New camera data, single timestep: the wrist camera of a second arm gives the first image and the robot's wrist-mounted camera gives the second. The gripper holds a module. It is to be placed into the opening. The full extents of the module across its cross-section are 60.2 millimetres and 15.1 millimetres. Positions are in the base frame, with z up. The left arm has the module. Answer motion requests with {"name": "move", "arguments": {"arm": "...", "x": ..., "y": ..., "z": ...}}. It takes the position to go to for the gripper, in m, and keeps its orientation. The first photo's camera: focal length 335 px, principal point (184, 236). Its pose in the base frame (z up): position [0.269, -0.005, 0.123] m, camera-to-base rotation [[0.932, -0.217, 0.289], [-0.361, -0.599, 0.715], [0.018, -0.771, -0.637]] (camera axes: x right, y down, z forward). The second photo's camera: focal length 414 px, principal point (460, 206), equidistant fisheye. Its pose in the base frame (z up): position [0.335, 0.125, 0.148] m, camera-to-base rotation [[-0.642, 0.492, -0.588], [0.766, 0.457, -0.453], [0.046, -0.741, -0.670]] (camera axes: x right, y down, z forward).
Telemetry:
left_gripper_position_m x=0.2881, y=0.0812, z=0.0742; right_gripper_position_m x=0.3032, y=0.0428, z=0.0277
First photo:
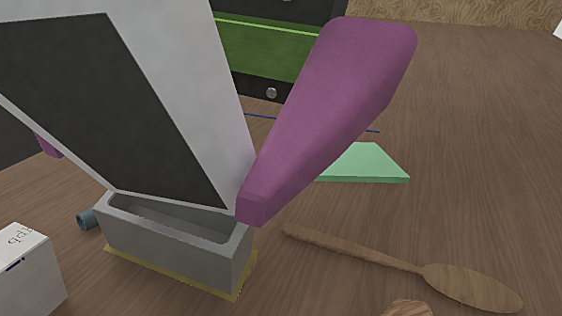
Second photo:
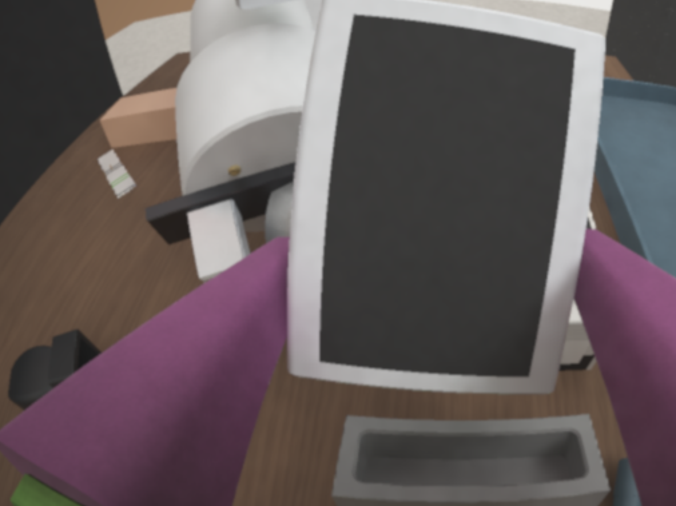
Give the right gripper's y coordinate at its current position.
0.0428

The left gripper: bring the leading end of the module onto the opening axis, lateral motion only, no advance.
{"name": "move", "arguments": {"arm": "left", "x": 0.2854, "y": 0.0956, "z": 0.0761}}
